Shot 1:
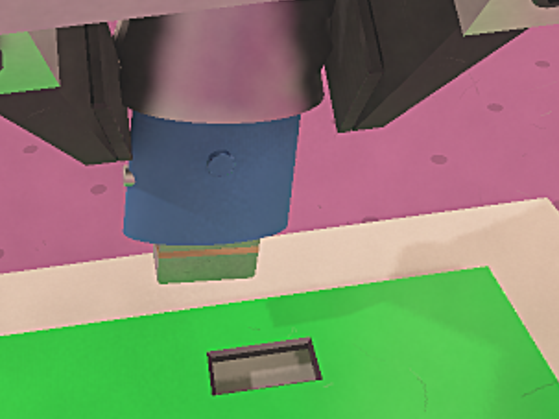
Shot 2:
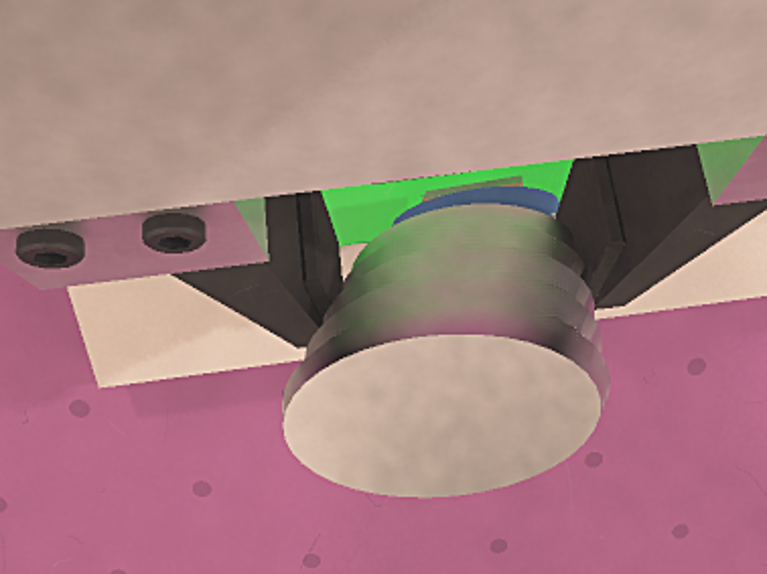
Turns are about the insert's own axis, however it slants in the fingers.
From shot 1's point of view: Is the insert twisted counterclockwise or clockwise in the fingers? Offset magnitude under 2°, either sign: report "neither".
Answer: Counterclockwise
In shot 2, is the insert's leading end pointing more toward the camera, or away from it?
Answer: Away
